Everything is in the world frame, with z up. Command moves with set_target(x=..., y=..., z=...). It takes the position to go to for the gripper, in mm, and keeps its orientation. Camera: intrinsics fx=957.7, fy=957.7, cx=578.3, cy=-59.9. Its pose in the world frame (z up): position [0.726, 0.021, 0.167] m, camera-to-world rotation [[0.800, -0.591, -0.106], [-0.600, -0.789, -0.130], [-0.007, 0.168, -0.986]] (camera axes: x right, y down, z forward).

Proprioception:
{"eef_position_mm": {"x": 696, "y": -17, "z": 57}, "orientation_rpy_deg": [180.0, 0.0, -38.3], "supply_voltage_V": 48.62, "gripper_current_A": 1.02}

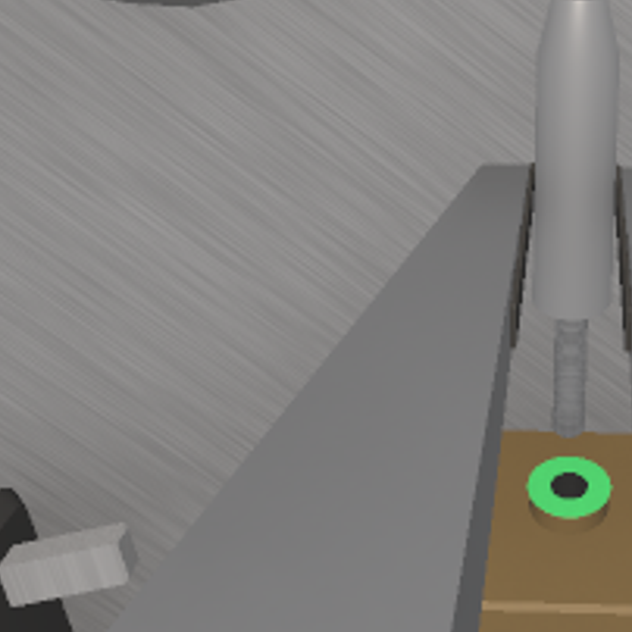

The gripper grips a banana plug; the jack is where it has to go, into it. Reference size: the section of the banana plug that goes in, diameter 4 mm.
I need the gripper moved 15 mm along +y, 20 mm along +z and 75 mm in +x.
set_target(x=771, y=-2, z=77)
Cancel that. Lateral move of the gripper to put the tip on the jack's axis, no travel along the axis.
set_target(x=696, y=-17, z=57)
